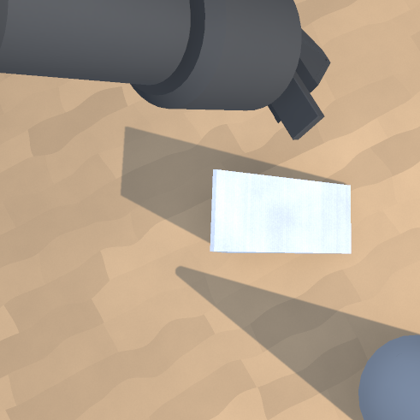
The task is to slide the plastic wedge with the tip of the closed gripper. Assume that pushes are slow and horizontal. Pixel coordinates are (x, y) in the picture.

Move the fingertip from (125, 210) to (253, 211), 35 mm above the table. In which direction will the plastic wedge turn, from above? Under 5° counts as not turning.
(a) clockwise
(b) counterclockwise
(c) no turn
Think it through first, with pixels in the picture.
In the picture, it goes mostly right.
The center of mass is at (269, 216). Projected to the push's height, it's at (265, 212).
The push's line passes through the center of mass.
Pushing right, through the center of mass, slides it with almost no turn.
Answer: c
